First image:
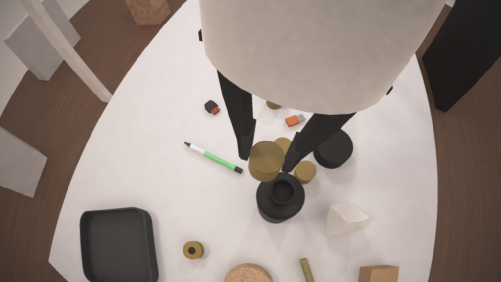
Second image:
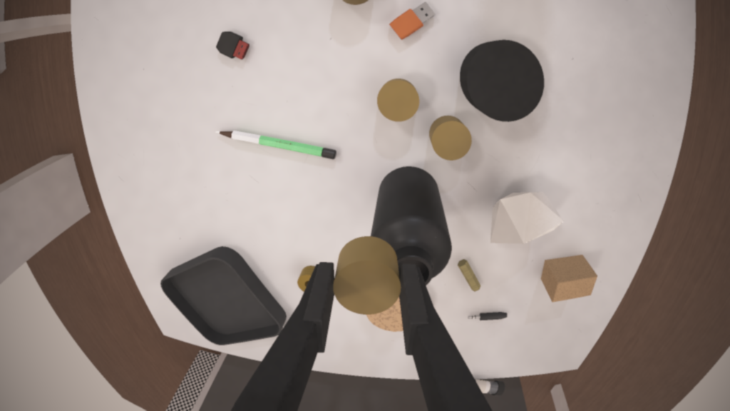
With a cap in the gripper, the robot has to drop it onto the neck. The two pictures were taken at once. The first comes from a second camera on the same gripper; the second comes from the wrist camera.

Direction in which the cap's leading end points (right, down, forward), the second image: [0.02, -0.35, 0.93]
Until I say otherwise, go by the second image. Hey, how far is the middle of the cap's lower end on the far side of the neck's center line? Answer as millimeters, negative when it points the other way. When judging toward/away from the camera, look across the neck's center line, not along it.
-15.2
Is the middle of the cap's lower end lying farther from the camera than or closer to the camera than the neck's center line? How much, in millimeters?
Closer, 15.2 mm
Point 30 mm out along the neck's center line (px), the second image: [410, 313]
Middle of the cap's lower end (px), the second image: [367, 262]
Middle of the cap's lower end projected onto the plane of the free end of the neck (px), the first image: [263, 170]
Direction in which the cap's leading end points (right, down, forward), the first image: [-0.06, 0.48, 0.87]
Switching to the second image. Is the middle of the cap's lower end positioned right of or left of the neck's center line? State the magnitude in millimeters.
Left, 22.7 mm
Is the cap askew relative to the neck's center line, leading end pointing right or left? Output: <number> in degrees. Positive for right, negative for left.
-5
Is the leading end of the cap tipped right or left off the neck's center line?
Left
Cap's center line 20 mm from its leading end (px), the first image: [266, 157]
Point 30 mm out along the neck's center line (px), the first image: [286, 184]
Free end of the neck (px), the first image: [282, 191]
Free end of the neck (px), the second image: [410, 274]
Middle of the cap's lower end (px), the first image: [263, 166]
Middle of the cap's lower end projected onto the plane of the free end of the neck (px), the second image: [369, 249]
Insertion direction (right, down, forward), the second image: [0.11, -0.45, 0.89]
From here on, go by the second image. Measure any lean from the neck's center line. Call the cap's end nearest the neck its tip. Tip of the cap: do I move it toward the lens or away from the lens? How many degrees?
Toward the lens, 6°
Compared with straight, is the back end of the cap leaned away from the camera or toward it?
Toward the camera
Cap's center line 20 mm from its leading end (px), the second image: [367, 285]
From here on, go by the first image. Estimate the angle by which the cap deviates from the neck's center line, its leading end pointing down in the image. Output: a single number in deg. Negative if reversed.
+4
